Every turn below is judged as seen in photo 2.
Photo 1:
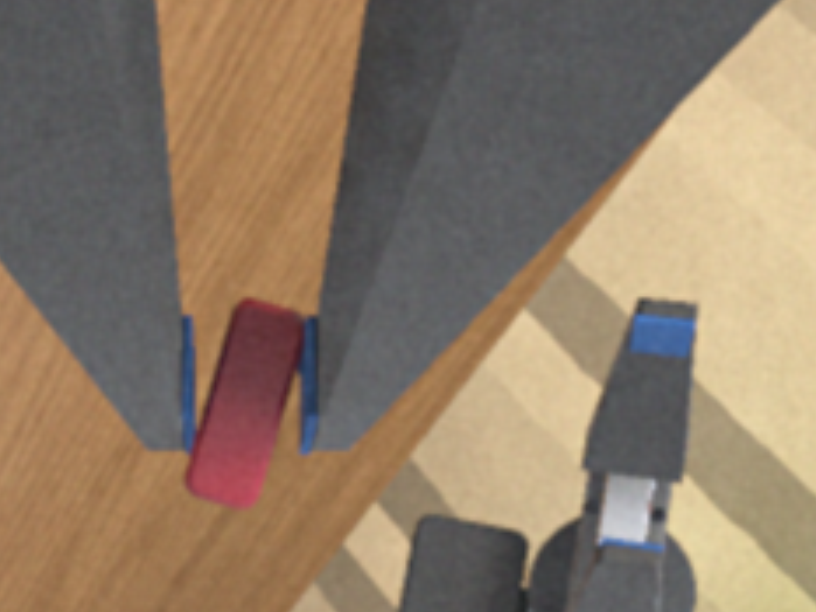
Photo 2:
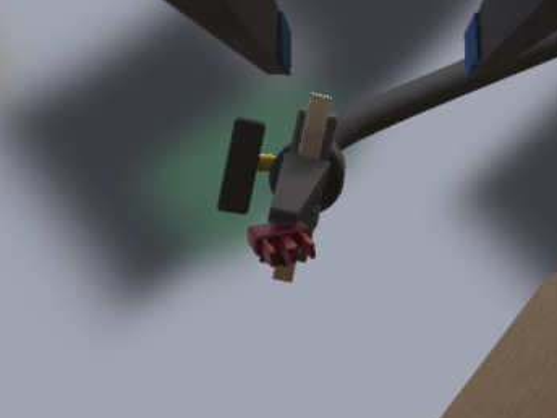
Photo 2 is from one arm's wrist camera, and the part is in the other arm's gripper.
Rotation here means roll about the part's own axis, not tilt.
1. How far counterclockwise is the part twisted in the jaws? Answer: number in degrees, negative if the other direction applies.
+16.2

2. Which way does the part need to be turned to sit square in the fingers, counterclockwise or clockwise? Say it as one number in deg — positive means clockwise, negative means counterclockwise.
+16.2
